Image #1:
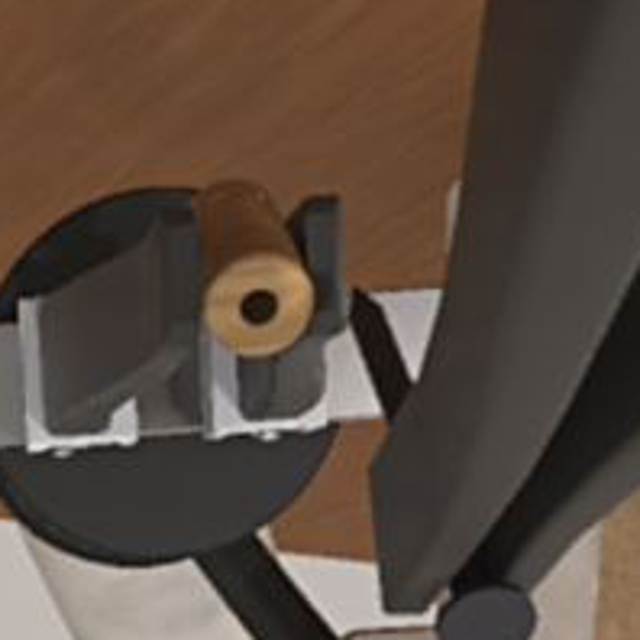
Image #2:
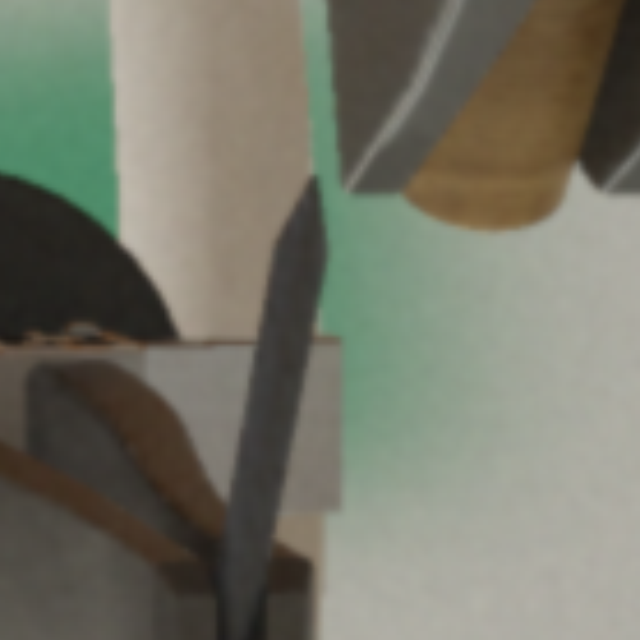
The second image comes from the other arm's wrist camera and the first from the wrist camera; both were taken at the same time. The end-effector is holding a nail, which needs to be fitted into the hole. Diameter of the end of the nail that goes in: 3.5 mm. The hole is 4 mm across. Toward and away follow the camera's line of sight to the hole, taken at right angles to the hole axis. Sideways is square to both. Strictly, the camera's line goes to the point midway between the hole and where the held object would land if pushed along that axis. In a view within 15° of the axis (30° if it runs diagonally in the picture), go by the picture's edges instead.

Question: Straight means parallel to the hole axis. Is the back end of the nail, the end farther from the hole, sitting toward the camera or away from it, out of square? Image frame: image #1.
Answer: Away from it
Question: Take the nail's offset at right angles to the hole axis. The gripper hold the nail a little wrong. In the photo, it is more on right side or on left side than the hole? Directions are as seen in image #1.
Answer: Right side
